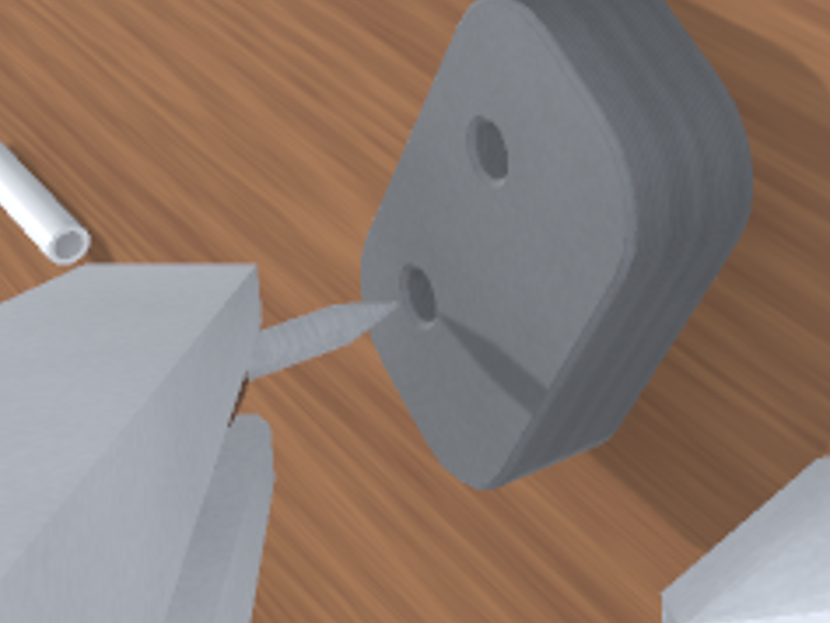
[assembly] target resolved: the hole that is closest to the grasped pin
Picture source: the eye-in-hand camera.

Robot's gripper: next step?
It's lined up and straight, so guide it straight in.
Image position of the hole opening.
(417, 296)
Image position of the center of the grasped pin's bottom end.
(396, 304)
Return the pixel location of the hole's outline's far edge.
(405, 301)
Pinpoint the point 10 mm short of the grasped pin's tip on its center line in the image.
(296, 340)
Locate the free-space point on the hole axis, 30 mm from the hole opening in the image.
(98, 404)
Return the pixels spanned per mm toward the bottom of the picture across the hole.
11.0
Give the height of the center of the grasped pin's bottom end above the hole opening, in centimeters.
0.2 cm
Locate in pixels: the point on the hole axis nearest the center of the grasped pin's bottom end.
(395, 304)
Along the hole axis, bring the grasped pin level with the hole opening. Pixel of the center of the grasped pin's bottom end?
(418, 297)
